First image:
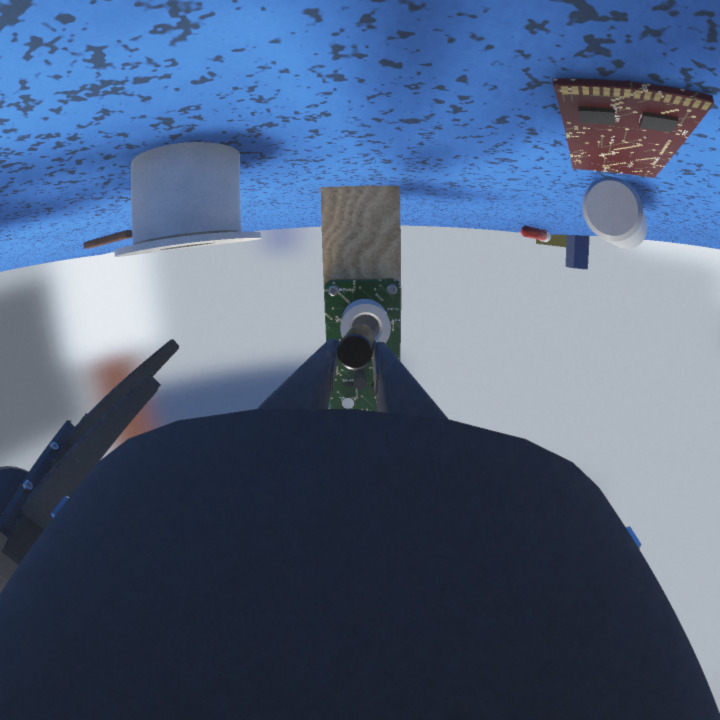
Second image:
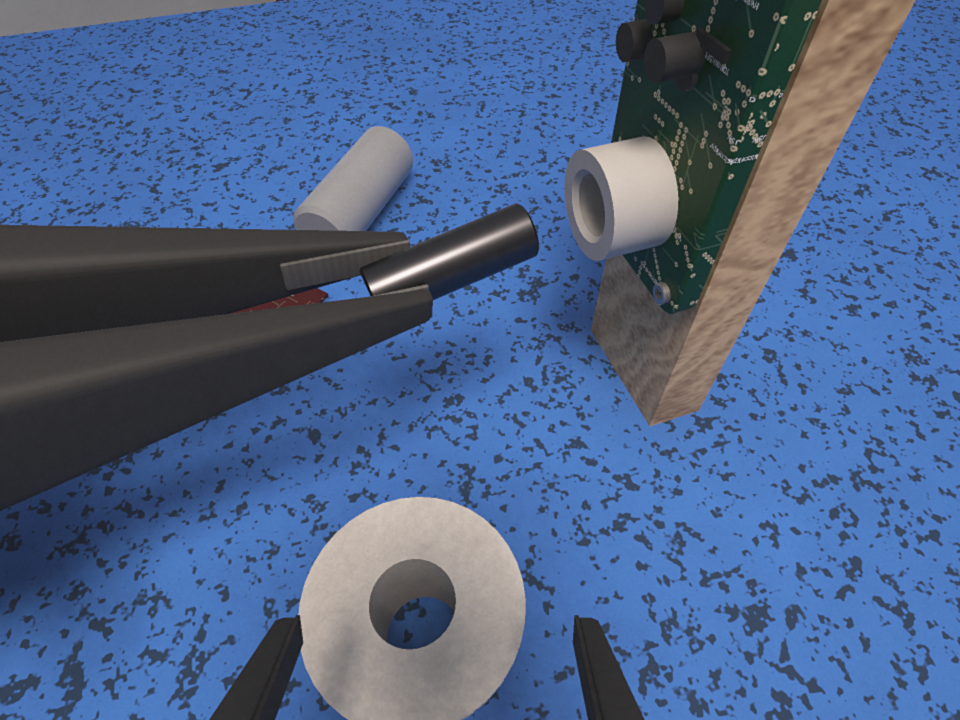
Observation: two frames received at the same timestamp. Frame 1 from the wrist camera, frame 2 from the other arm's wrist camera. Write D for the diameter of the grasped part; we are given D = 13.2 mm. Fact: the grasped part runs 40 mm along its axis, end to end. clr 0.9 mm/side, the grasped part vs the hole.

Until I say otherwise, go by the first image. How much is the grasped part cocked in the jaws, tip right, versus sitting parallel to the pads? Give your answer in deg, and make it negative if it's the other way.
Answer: 4

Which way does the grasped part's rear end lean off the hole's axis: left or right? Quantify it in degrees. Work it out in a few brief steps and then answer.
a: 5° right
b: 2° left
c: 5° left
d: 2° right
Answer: Tip at (361, 337)
30 mm back along its center line: (356, 347)
If it were straight, that would be at (362, 358)
The difference has a component of 6.3 px left
At about 2.56 px/mm, that's 6.3 / 2.56 = 2.5 mm
Its rear end leans asin(2.5 / 30) = 5° that way, so its tip points right
=> c

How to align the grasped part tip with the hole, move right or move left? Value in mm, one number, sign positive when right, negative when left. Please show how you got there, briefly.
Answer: Tip at (361, 337), hole at (365, 328)
Gap along the axis ≈ 16.7 mm
Pushed straight in, it lands at (360, 328)
Its miss has a component of 5.3 px left
Scale that way ≈ 1.91 px/mm
Offset = 5.3 / 1.91 = 2.8 mm
=> 2.8

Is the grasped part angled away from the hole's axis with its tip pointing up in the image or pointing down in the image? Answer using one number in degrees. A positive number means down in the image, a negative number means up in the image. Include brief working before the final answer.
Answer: Tip at (361, 337)
30 mm back along its center line: (356, 347)
If it were straight, that would be at (362, 358)
The difference has a component of 10.1 px up in the image
At about 2.43 px/mm, that's 10.1 / 2.43 = 4.2 mm
Its rear end leans asin(4.2 / 30) = 8° that way, so its tip points down in the image
=> 8

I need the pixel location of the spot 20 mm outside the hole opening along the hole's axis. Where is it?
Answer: (367, 339)

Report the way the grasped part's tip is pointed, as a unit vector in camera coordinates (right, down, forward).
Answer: [0.08, -0.18, 0.98]

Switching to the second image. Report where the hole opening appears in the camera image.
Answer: (587, 206)

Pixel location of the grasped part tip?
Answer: (527, 229)

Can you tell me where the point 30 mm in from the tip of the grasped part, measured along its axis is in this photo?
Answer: (409, 278)

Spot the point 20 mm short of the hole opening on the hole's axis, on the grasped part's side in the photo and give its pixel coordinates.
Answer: (510, 224)

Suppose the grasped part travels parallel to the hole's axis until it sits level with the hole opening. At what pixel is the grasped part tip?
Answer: (592, 213)

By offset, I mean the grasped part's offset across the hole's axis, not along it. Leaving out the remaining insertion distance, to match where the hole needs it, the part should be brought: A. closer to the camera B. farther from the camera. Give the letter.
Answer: B

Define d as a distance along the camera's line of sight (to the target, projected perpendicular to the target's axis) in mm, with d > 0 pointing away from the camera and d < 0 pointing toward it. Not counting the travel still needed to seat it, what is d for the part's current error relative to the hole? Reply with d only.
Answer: -2.0
